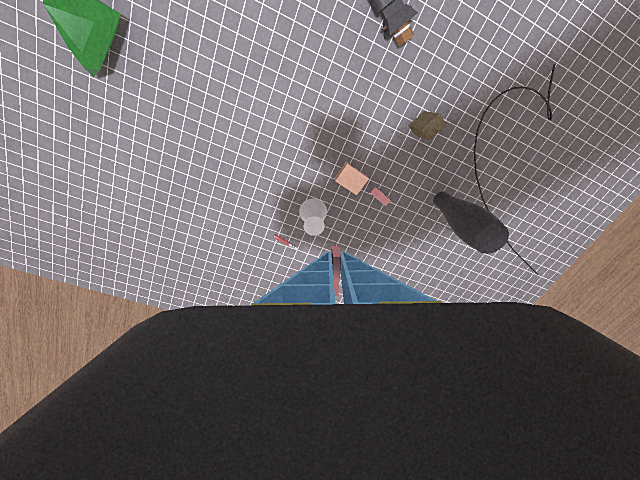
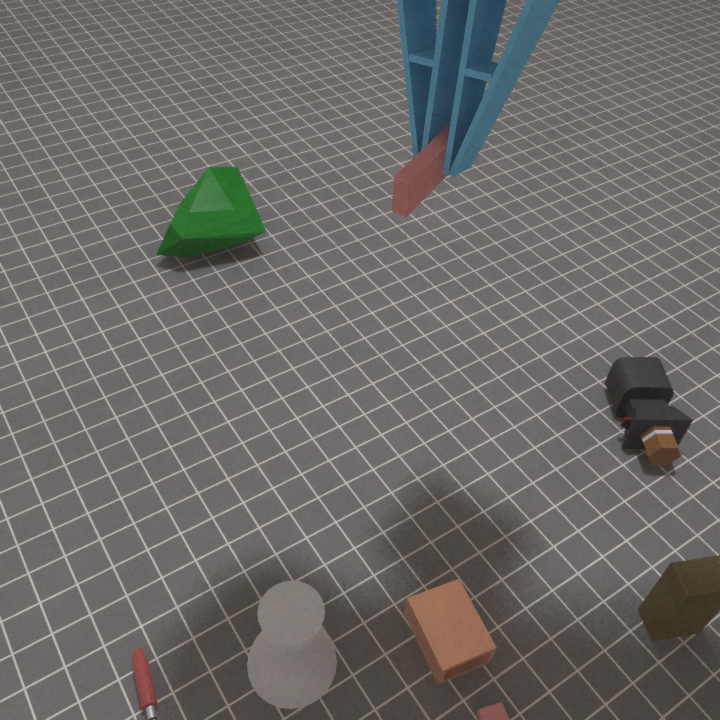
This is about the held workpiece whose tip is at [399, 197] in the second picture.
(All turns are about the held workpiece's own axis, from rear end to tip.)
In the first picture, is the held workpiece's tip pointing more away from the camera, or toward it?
Away
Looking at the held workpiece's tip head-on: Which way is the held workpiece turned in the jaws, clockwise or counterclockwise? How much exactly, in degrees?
Clockwise, 3°
